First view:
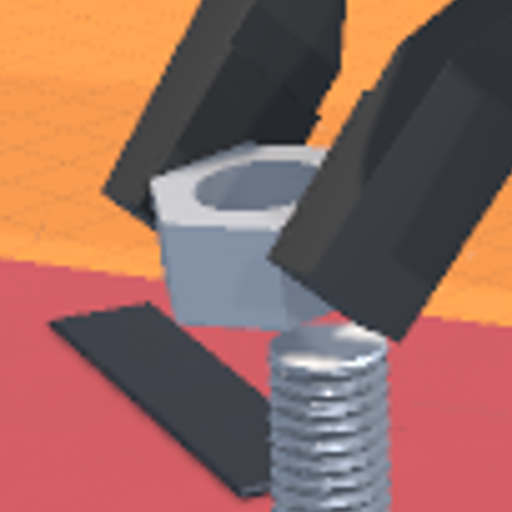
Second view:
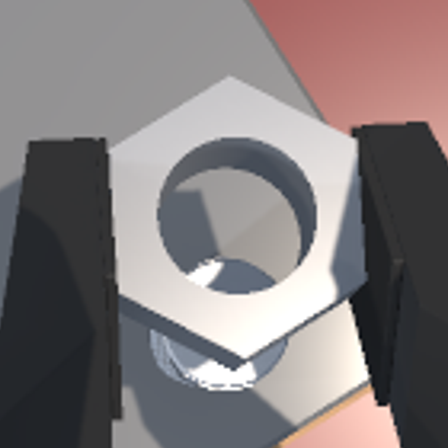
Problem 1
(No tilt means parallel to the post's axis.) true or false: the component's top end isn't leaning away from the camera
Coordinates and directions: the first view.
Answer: true

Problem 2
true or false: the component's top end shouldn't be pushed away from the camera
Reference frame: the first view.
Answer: false

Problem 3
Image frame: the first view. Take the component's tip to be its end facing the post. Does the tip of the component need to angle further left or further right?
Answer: Further left

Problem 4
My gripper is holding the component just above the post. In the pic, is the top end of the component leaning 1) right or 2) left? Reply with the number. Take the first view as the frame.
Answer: 2

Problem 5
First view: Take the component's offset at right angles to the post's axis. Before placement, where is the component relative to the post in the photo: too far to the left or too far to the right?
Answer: It's too far to the left.

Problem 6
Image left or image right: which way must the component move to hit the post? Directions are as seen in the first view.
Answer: Image right

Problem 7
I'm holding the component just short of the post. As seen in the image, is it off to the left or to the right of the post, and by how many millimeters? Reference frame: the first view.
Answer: To the left, 5 mm

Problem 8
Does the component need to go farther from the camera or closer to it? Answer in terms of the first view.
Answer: Farther from the camera, by 4 mm.

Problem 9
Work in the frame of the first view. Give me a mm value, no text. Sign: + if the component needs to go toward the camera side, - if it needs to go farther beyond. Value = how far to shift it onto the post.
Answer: -4
